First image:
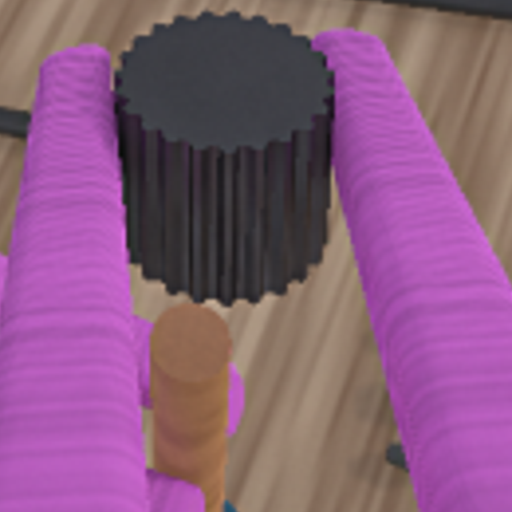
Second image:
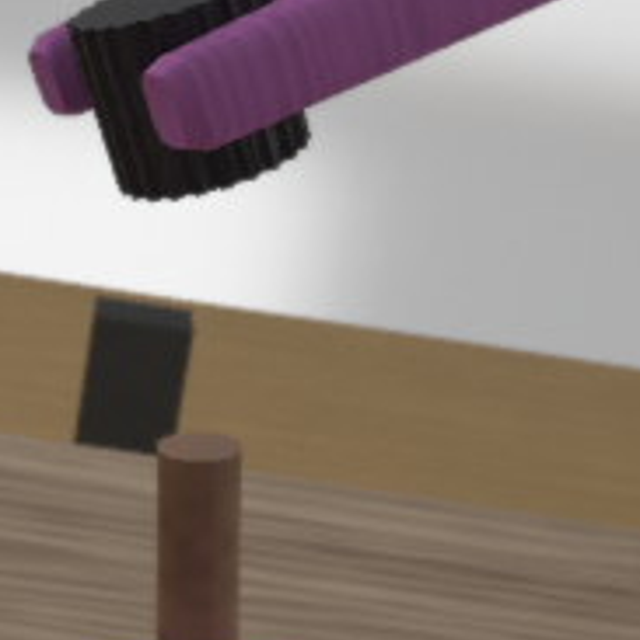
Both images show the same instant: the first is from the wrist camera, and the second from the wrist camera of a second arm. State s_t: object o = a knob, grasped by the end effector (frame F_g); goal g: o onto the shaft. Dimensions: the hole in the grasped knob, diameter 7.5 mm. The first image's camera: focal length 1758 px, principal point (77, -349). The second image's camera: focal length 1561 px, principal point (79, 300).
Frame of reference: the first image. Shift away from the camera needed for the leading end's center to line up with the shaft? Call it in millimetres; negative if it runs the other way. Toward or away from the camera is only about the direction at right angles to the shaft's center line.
2.0

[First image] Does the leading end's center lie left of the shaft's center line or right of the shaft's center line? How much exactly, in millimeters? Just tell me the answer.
Right, 2.3 mm

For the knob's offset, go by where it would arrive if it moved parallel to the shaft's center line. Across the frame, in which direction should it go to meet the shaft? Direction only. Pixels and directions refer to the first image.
left

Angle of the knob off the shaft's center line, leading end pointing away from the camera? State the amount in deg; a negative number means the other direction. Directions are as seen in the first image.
-18

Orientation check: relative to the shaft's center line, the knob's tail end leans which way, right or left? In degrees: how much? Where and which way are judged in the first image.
Left, 1°
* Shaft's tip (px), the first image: (190, 341)
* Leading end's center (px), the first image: (222, 226)
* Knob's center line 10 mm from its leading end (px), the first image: (223, 124)
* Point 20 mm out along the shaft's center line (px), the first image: (192, 226)
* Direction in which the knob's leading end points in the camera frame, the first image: [0.03, 0.91, 0.42]
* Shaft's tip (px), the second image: (199, 446)
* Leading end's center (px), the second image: (213, 161)
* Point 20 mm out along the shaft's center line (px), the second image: (201, 215)
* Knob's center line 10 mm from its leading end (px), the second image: (180, 47)
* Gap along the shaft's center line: 23.9 mm
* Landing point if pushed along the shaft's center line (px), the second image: (210, 435)
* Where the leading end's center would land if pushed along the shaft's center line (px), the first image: (216, 365)
